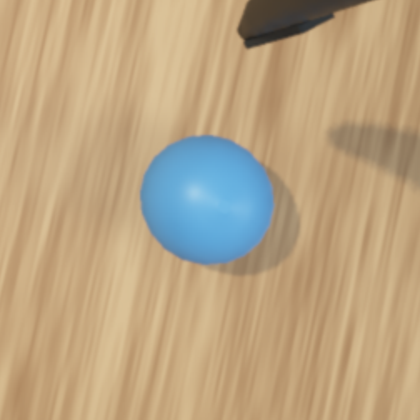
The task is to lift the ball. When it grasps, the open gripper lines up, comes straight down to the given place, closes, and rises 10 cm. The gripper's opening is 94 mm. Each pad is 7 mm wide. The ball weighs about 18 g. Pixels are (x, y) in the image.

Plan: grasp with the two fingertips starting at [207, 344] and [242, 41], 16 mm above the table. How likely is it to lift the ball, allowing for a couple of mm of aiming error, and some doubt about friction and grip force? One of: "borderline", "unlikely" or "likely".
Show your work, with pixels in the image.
Way in: clear.
The fingers overlap it by 23 mm from their tips.
Width at the pads: 37 mm
Once gripped, the pads press on it about 10° from head-on.
Weight: about 18 g
Center of mass: [205, 199], 7 mm horizontally from the middle of where it's gripped
The pads can hold that.
Answer: likely
